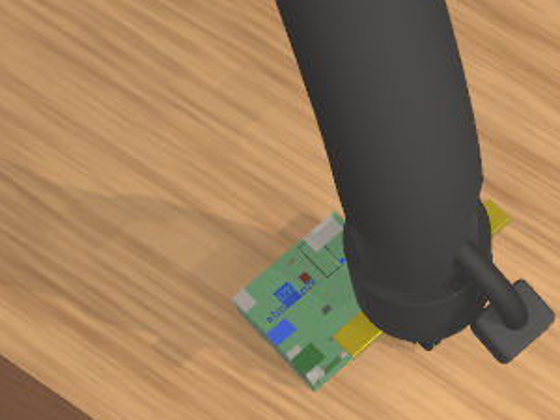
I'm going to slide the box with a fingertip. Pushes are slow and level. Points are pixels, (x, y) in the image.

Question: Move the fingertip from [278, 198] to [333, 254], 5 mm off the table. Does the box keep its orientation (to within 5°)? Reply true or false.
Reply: false
